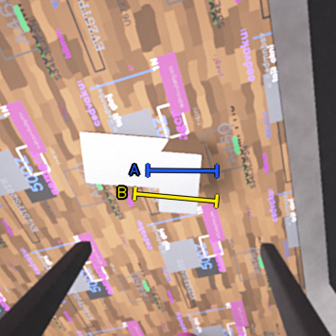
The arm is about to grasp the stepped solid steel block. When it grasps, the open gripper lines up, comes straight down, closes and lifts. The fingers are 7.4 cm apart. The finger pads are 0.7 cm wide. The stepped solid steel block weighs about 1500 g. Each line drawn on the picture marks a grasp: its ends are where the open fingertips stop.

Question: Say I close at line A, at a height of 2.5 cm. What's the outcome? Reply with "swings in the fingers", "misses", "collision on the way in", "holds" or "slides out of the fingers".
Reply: holds
